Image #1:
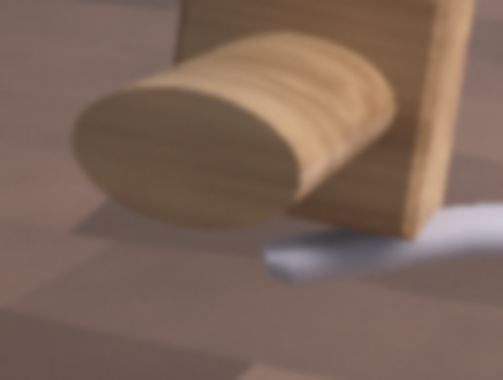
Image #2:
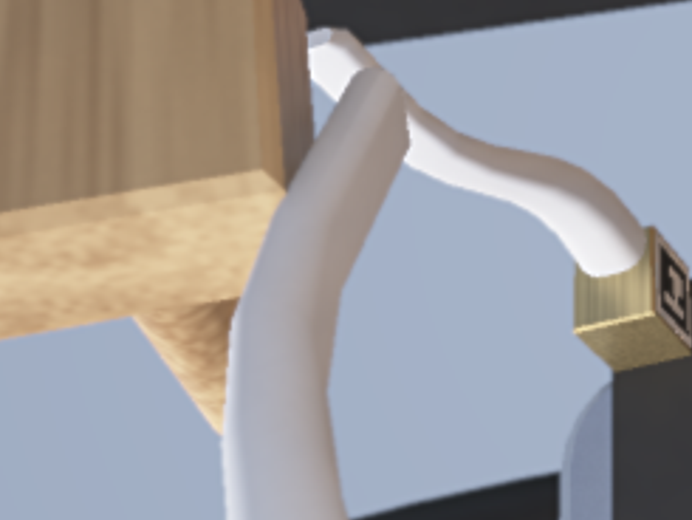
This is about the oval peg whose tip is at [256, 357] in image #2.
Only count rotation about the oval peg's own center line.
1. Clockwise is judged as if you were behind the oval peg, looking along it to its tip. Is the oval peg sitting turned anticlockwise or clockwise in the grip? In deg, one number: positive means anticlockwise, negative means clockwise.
16
